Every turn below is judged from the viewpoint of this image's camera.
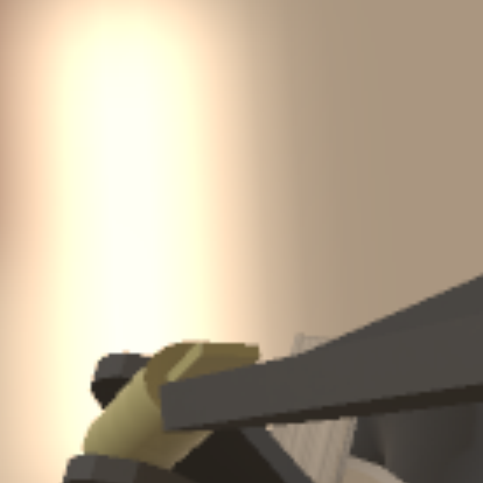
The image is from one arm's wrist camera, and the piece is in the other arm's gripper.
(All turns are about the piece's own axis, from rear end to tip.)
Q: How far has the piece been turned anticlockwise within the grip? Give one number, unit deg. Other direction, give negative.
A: +18
